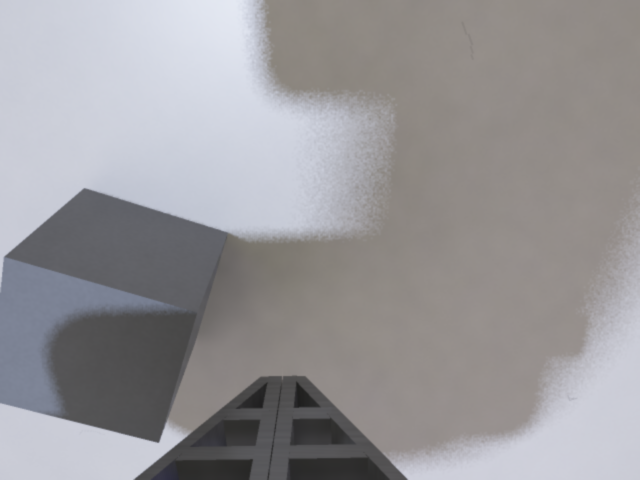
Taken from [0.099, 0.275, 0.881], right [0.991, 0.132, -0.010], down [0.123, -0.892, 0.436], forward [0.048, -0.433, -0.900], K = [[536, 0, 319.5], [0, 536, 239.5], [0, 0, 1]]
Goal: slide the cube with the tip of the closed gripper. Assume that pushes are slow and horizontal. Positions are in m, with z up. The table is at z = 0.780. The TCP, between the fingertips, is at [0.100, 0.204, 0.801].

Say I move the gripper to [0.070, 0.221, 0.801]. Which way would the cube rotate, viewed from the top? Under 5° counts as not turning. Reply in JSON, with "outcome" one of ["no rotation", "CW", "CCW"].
{"outcome": "CCW"}

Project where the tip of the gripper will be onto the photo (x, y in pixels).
[120, 295]

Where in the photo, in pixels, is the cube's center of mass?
[119, 308]

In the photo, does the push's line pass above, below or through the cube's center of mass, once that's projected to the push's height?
Above it

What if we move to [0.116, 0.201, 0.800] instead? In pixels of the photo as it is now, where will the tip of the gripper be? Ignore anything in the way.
[362, 406]

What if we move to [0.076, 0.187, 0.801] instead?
[156, 438]
